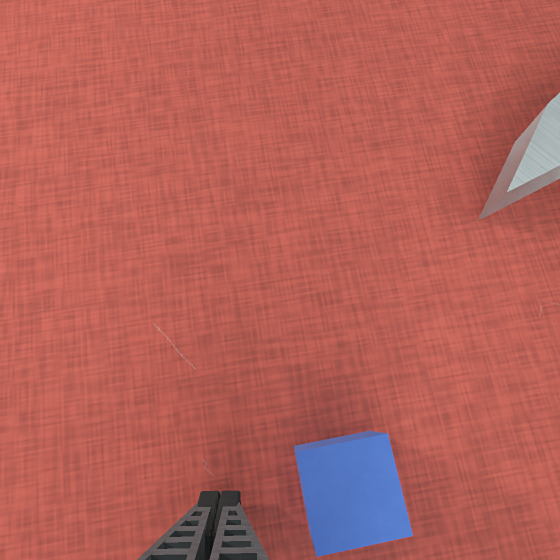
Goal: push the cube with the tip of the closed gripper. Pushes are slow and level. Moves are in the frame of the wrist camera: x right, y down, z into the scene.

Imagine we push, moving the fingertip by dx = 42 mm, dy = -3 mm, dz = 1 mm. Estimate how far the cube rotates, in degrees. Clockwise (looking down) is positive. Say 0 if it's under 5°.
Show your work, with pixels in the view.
The push goes from (221, 509) to (338, 498).
In the view, it goes mostly right.
The center of mass is at (346, 485). Projected to the push's height, it's at (342, 481).
The push's line passes below the center of mass.
Pushing right, below the center of mass, turns it counterclockwise.
Answer: -39
